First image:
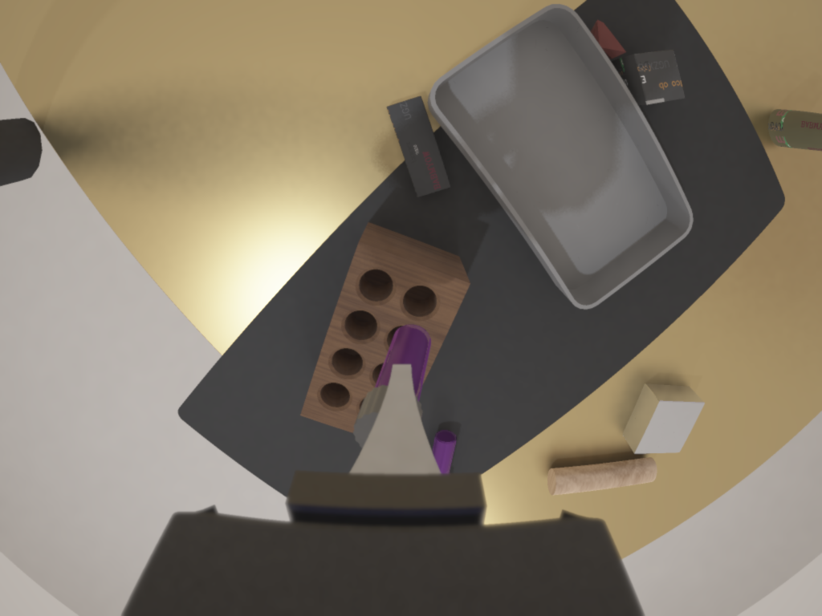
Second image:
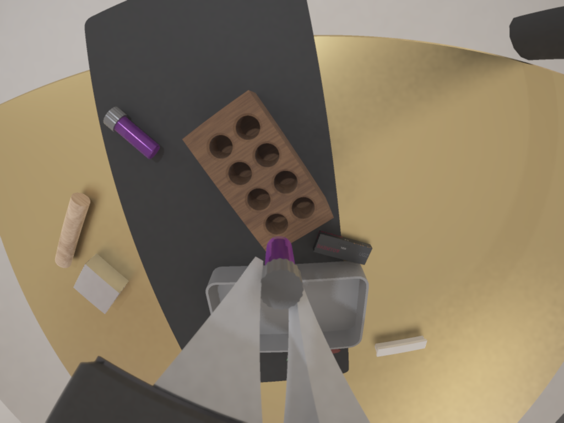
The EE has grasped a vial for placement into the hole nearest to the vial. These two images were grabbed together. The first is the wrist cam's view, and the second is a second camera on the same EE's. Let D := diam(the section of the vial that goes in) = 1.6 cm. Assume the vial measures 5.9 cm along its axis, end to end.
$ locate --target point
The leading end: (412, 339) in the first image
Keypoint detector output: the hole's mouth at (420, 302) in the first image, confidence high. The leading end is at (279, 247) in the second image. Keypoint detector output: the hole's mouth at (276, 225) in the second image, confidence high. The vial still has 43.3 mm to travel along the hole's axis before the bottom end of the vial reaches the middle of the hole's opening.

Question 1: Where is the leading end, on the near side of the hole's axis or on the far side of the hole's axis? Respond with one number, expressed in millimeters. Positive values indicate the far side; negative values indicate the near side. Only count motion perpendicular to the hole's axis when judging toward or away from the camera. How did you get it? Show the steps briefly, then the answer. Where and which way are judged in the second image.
The second image: leading end at (279, 247), hole at (276, 225)
The first image: leading end at (412, 339), hole at (420, 302)
Let g be the gap along the axis, d the offset away from the second image's camera, and s the offset to the right in the second image
s ≈ 2.5 mm
In the second image it looks 14.1 mm out along the axis: 0.4 g + 0.92 d - 0.01 s = 14.1
In the first image it looks 15.4 mm out along the axis: 0.37 g - 0.44 d - 0.82 s = 15.4
Solving: g = 43.1 mm, d = -3.4 mm
Final answer: -3.4

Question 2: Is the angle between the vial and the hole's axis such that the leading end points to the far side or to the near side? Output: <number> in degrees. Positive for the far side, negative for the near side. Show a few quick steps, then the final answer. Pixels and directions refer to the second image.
If it were straight, the vial would be seen about 28° from end-on
It's seen about 18° from end-on
Its rear end leans 28 - 18 = 10° to the near side, so its leading end points to the far side
Final answer: 10

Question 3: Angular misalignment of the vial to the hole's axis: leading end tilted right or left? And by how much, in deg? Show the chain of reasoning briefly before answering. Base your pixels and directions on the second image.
Leading end at (279, 247)
50 mm back along its center line: (280, 281)
If it were straight, that would be at (277, 296)
The difference has a component of 2.4 px right
At about 2.13 px/mm, that's 2.4 / 2.13 = 1.1 mm
Its rear end leans asin(1.1 / 50) = 1° that way, so its leading end points left
Final answer: Left, 1°

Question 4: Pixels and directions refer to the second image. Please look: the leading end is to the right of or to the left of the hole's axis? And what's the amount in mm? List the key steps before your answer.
Leading end at (279, 247), hole at (276, 225)
Gap along the axis ≈ 43.3 mm
Pushed straight in, it lands at (280, 221)
Its miss has a component of 3.3 px right
Scale that way ≈ 1.31 px/mm
Offset = 3.3 / 1.31 = 2.5 mm
Final answer: Right, 2.5 mm
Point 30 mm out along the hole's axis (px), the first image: (421, 327)
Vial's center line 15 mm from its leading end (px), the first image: (407, 359)
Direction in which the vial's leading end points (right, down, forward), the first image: [0.16, -0.43, 0.89]
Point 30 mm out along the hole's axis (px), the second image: (275, 242)
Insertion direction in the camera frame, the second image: [0.02, -0.35, 0.94]
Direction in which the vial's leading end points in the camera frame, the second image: [-0.01, -0.19, 0.98]
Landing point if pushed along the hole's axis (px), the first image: (411, 301)
